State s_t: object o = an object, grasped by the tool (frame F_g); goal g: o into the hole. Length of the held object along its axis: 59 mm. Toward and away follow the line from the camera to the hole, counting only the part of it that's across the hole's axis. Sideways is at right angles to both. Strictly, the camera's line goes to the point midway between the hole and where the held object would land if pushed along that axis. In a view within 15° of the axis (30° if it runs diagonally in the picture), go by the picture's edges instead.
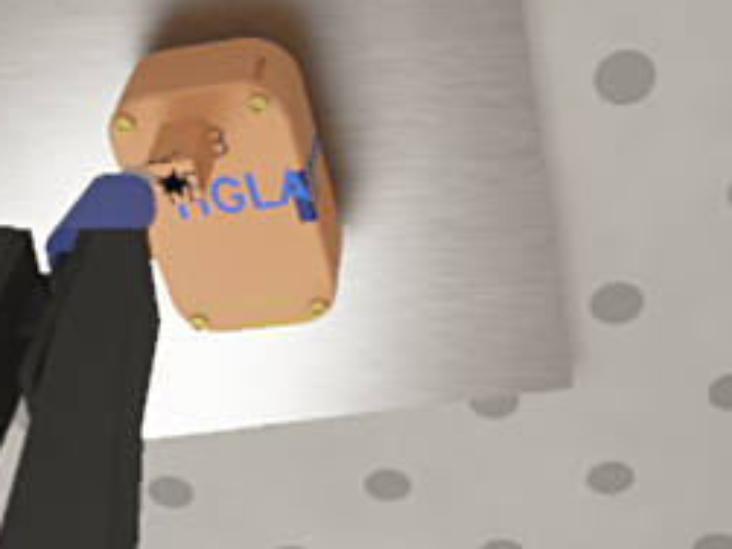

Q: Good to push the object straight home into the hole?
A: Not yet. Swing the object's back end 7° right and 7° farther from the camera, pivoting on its tip. Roll it 10° counterclockwise, as seen from its back end. Move the object 6.6 mm right and 4.9 mm farther from the camera. Then guide it straight in.
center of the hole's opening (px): [173, 184]
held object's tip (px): [141, 174]
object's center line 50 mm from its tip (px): [52, 301]
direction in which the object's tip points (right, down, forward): [0.09, -0.47, 0.88]
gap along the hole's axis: 7.6 mm
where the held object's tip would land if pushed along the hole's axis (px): [149, 154]
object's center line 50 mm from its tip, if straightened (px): [77, 340]
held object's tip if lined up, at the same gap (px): [166, 204]
